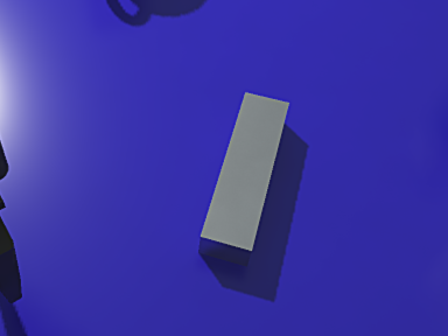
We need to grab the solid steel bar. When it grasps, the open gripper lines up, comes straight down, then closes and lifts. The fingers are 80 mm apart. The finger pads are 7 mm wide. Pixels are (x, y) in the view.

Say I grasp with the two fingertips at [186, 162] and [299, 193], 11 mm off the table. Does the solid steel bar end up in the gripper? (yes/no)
yes
